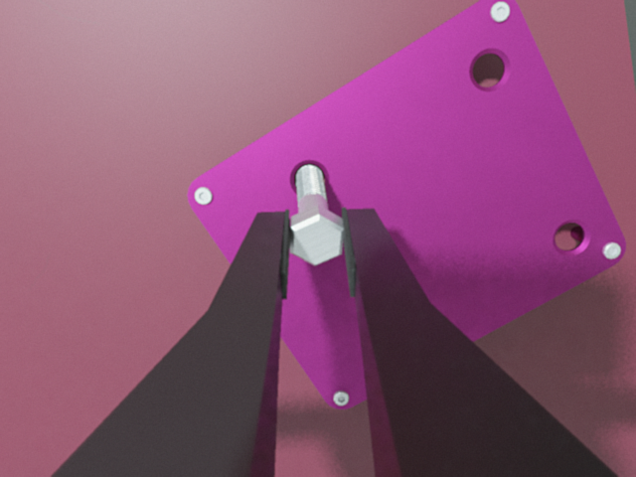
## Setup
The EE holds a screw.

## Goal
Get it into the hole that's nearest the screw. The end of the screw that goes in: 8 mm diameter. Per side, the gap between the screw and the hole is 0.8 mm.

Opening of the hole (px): [309, 179]
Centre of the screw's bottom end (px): [309, 176]
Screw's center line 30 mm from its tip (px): [315, 228]
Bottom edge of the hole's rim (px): [309, 195]
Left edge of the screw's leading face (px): [296, 177]
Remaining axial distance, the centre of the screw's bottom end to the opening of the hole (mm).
Unclear from nearly end-on: probably 0 to 13 mm. A look from the side would settle it.
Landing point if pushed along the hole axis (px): [309, 174]
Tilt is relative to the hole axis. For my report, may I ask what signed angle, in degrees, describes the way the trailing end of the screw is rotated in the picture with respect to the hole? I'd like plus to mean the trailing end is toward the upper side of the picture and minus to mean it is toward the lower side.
-16°
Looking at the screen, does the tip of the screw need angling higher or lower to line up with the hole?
Lower
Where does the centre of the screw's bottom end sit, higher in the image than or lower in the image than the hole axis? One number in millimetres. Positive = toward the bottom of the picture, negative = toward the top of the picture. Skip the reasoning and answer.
-1.5
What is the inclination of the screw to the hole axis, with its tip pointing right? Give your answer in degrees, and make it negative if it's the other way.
-2
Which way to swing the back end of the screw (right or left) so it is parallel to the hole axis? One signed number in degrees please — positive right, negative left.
-2
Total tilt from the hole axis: 16 degrees
